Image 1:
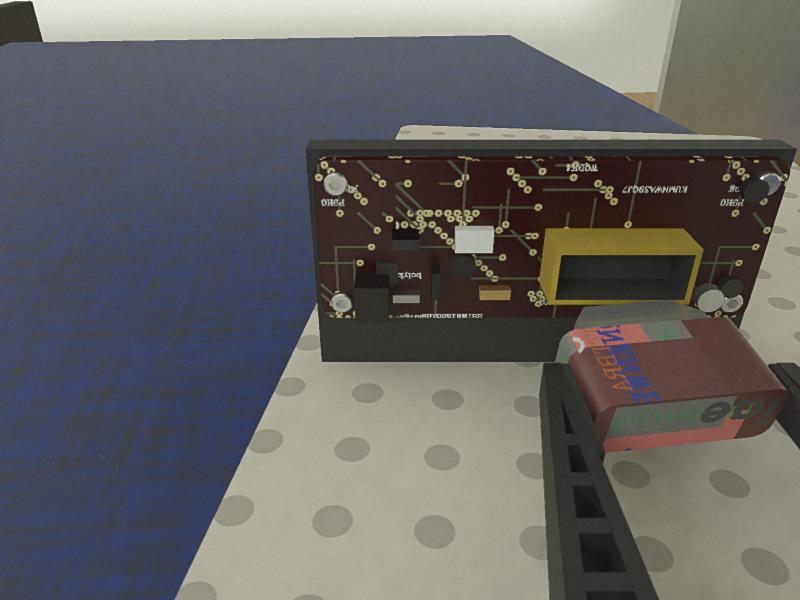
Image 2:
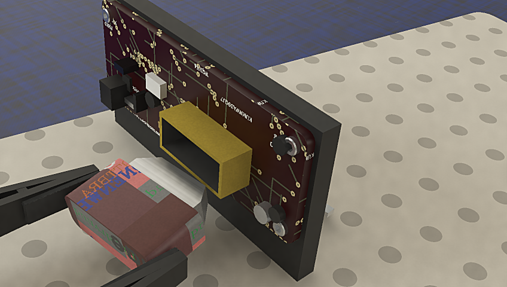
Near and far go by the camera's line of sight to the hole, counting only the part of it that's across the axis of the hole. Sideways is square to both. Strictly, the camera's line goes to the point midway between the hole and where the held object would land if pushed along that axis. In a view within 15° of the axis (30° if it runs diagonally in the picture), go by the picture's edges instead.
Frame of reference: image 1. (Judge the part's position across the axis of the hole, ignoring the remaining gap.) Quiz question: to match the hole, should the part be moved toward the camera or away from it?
Toward it

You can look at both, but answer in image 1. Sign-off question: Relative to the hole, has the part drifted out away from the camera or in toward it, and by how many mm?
Out away from the camera, 8.0 mm

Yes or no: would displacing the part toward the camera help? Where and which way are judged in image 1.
Yes

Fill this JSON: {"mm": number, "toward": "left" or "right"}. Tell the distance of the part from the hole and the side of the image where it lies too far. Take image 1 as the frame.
{"mm": 5.0, "toward": "left"}

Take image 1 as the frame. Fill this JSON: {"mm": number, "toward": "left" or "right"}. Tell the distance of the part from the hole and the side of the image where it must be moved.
{"mm": 5.0, "toward": "right"}

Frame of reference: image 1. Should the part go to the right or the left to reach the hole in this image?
The right

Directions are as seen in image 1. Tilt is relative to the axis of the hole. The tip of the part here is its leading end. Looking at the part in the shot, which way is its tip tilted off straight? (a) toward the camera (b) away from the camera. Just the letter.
a
